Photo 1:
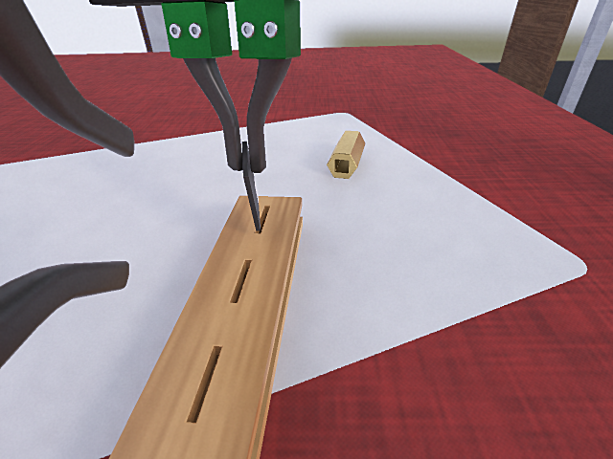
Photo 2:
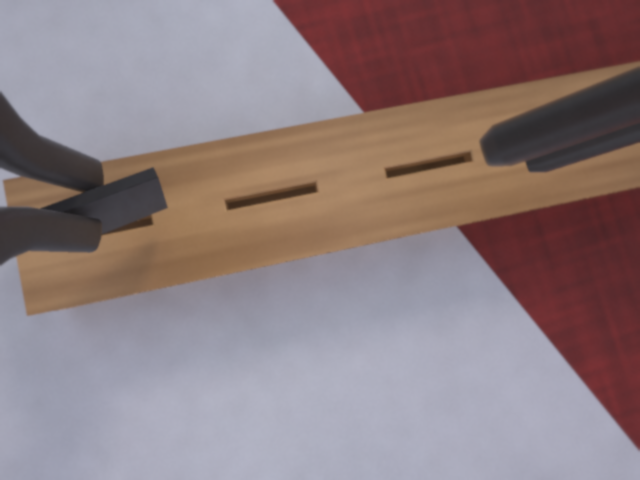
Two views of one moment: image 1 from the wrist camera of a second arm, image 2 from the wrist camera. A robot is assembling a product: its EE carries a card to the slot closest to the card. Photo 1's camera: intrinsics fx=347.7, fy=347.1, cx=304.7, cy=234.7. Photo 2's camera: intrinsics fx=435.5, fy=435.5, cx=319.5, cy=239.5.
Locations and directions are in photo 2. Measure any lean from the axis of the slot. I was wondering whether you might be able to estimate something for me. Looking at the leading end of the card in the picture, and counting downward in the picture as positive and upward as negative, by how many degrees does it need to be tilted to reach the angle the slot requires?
-5°

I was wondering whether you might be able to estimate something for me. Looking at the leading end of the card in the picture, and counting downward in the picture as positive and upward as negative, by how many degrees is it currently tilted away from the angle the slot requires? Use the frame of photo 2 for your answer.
+5°

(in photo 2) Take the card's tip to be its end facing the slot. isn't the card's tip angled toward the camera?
no

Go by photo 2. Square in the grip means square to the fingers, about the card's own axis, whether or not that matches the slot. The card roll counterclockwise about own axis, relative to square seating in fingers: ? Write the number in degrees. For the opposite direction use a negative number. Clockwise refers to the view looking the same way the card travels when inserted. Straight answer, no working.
26

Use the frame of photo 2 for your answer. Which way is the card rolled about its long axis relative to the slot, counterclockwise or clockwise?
Counterclockwise

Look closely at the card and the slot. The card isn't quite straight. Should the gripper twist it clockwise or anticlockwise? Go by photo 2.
clockwise

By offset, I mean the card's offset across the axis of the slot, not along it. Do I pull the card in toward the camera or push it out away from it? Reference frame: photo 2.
Push it out away from the camera, 6.2 mm.

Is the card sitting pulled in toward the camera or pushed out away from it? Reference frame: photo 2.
Pulled in toward the camera, 6.2 mm.
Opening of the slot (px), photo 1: [262, 218]
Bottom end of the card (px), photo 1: [257, 212]
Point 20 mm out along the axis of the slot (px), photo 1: [258, 183]
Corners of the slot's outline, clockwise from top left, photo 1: [264, 205], [269, 205], [260, 233], [254, 232]
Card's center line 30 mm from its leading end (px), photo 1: [245, 161]
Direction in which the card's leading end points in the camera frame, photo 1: [0.05, 0.65, 0.75]
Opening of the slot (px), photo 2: [103, 229]
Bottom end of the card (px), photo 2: [117, 223]
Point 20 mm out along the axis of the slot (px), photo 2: [63, 220]
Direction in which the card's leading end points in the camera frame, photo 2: [-0.28, 0.10, 0.95]
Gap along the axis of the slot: 7.8 mm
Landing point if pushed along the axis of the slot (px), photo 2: [129, 226]
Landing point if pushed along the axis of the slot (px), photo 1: [258, 226]
